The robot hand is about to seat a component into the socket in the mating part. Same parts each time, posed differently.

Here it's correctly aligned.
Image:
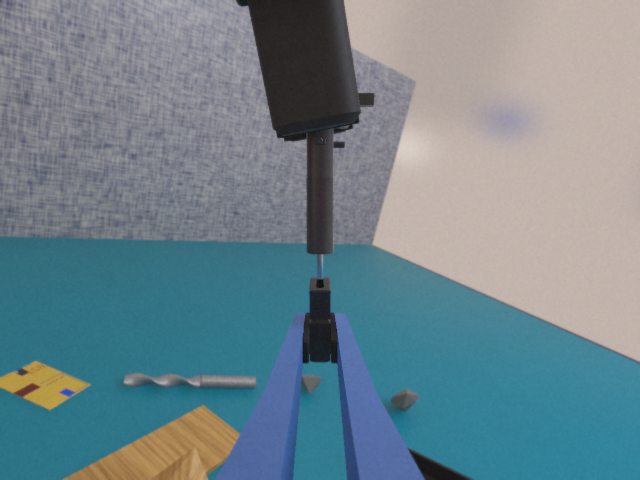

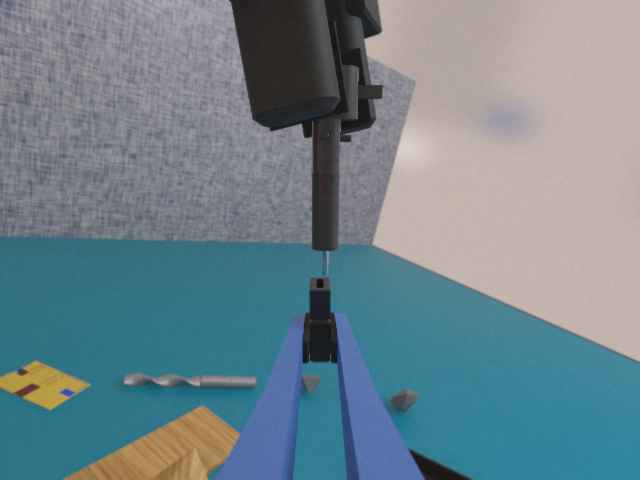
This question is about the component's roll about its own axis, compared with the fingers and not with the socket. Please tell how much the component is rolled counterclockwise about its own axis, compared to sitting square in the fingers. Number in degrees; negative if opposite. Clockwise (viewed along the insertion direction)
21
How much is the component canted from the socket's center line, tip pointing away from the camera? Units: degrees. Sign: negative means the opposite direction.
3
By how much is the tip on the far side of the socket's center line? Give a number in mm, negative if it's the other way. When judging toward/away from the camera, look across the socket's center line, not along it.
-0.9
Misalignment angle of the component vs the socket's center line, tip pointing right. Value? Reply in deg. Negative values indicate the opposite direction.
0

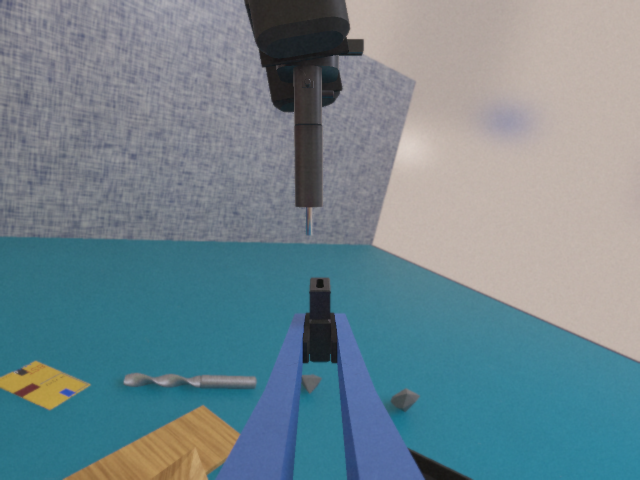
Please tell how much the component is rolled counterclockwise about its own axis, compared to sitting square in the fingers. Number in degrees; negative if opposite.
0
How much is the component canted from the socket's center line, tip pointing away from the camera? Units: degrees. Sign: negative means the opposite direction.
-2
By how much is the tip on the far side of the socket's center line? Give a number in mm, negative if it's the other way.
-2.6
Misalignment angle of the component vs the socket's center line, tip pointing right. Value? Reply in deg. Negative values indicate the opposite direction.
0

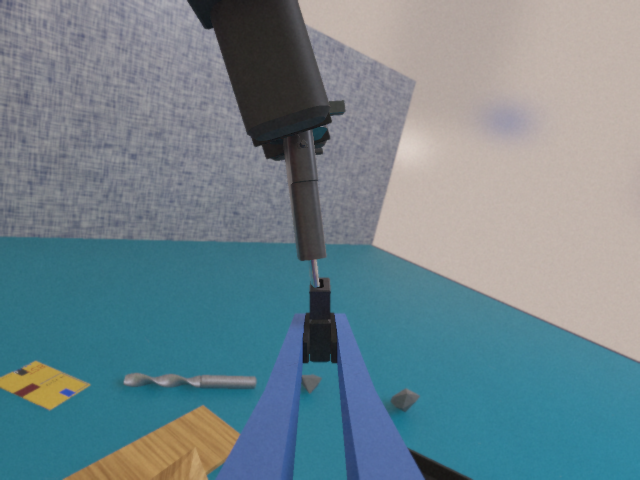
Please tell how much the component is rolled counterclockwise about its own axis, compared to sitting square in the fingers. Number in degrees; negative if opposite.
10
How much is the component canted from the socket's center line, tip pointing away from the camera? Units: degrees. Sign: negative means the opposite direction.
-9
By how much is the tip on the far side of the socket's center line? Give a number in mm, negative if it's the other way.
-4.4
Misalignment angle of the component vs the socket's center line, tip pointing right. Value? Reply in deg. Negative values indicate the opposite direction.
7

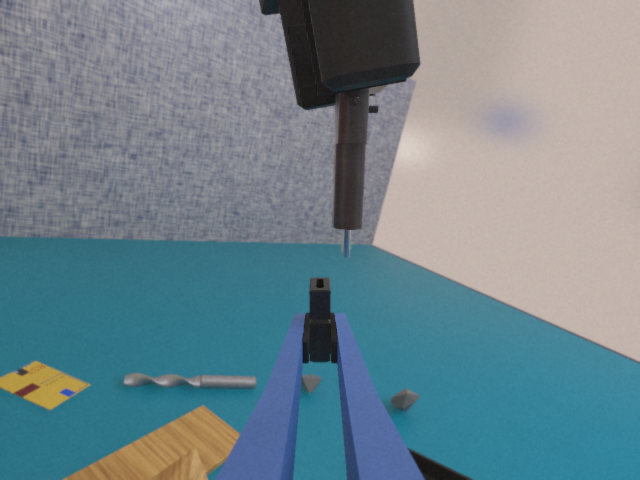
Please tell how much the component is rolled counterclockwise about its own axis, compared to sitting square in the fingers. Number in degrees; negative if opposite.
-11
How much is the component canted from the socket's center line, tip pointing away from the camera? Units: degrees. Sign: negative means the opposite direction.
1
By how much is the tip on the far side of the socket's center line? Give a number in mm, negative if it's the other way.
-8.1
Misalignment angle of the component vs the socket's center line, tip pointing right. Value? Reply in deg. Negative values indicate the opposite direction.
-1

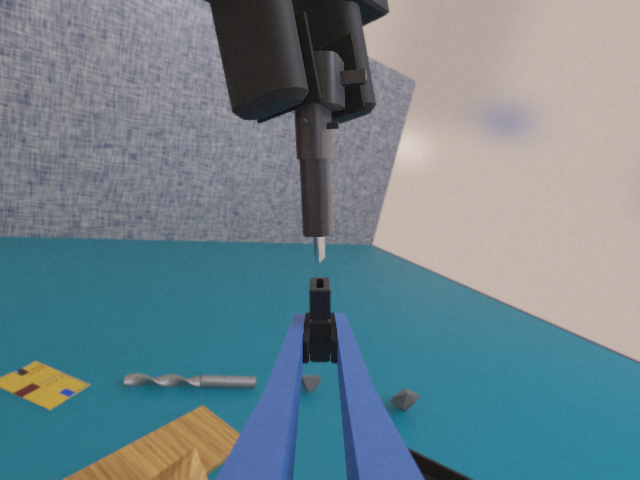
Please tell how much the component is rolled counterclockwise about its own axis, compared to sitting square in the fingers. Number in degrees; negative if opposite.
22
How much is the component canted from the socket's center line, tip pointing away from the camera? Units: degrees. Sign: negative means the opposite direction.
-1
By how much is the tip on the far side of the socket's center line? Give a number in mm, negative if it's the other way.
0.0
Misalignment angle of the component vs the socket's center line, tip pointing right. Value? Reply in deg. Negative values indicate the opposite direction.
2

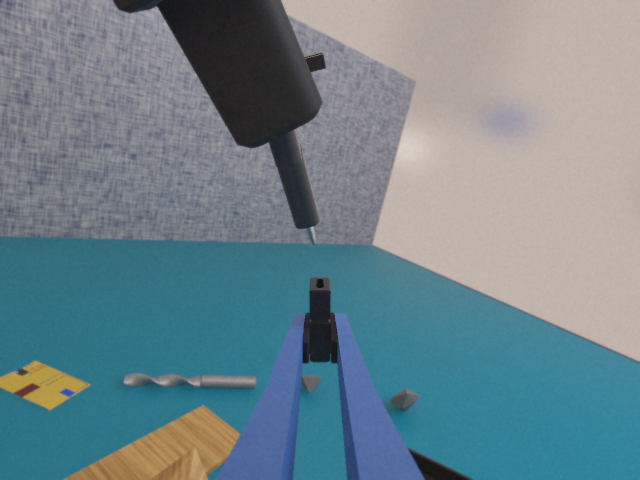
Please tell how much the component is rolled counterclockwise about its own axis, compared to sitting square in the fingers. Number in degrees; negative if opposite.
-7
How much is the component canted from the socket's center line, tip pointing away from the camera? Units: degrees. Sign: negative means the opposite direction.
23
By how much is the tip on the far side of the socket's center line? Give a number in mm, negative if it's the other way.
9.4
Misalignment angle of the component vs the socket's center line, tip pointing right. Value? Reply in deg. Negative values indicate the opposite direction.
13
